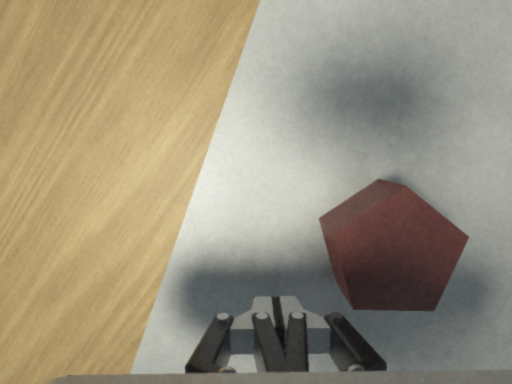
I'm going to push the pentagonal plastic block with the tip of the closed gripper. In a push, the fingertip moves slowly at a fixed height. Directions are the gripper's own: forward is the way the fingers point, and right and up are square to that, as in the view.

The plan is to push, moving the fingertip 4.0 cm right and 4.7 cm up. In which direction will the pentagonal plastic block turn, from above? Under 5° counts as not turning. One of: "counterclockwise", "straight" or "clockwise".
clockwise
